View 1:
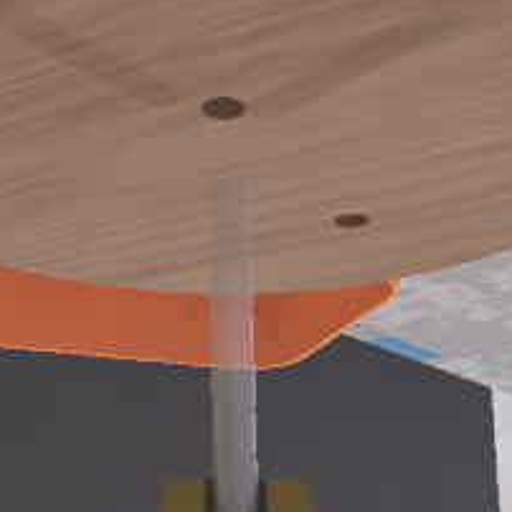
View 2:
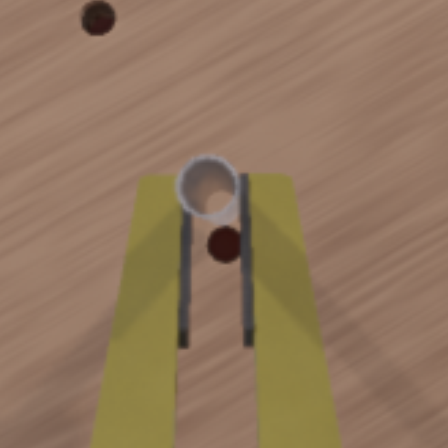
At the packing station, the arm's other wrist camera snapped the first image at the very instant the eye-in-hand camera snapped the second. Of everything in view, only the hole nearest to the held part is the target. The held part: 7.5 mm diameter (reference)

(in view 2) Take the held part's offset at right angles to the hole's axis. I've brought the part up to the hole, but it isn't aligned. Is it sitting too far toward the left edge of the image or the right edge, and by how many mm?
The left edge, 0.9 mm

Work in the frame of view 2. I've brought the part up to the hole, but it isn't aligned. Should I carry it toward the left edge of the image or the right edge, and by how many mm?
The right edge, 0.9 mm

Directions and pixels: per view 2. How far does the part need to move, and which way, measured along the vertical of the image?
7.8 mm toward the bottom

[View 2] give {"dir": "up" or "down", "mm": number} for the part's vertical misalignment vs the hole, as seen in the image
{"dir": "up", "mm": 7.8}

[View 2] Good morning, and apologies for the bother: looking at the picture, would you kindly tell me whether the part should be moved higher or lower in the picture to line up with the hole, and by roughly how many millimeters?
Lower, by 7.8 mm
